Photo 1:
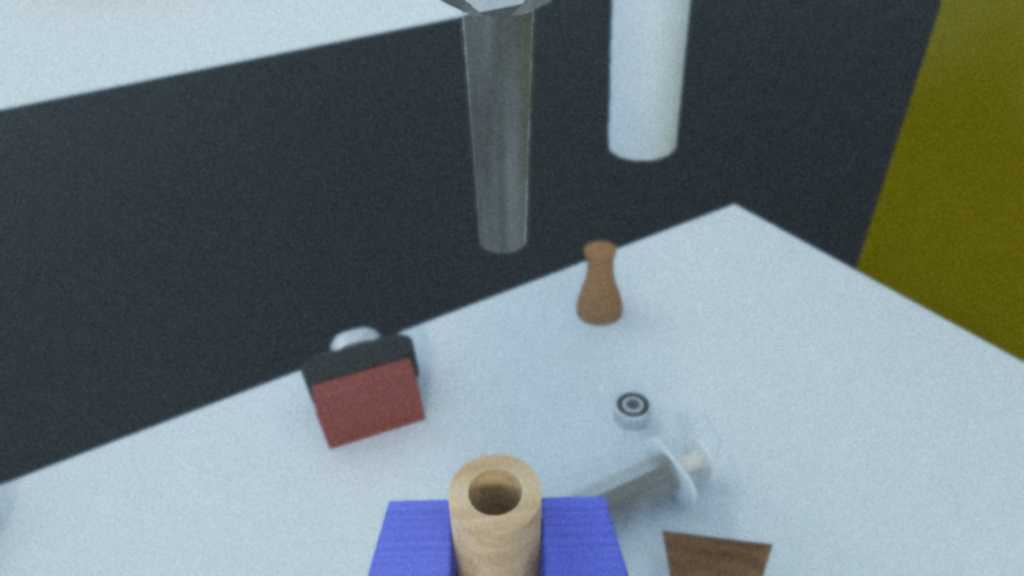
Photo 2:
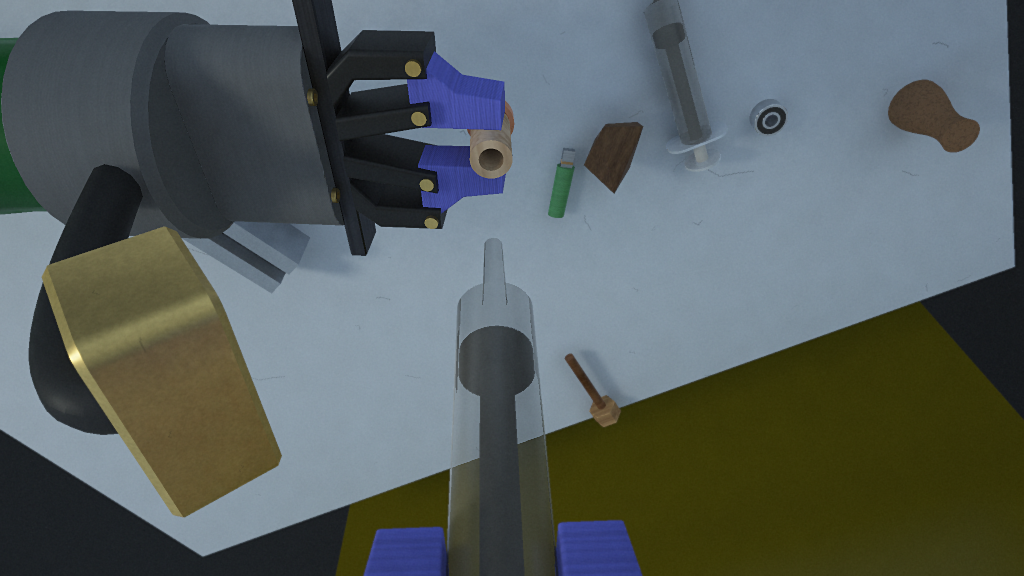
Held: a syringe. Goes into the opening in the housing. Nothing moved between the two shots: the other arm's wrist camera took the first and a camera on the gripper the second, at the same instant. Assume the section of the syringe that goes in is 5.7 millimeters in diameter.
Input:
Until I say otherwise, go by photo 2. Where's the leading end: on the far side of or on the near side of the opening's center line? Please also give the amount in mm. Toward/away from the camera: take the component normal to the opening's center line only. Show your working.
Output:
Photo 2: leading end at (493, 245), opening at (491, 159)
Photo 1: leading end at (502, 240), opening at (495, 491)
Let g be the gap along the axis, d the offset away from photo 2's camera, and s the offset to the right in photo 2
s ≈ 0.0 mm
In photo 2 it looks 21.2 mm out along the axis: 0.48 g + 0.88 d = 21.2
In photo 1 it looks 23.7 mm out along the axis: 0.59 g - 0.03 d + 0.81 s = 23.7
Solving: g = 40.3 mm, d = 2.1 mm
Final answer: 2.1 mm to the far side
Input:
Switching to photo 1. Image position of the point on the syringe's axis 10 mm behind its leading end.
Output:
(500, 146)
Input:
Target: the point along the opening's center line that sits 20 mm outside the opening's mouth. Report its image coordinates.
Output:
(490, 387)
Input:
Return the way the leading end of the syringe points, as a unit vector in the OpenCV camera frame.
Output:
[0.01, 0.81, 0.59]
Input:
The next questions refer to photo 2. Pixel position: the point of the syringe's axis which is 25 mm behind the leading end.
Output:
(495, 312)
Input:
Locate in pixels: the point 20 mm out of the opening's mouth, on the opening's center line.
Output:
(492, 195)
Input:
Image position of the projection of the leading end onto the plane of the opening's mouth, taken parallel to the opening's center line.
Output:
(491, 165)
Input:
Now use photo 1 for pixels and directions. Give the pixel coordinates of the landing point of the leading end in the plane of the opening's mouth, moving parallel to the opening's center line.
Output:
(508, 491)
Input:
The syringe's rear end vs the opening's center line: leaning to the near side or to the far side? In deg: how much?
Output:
0°
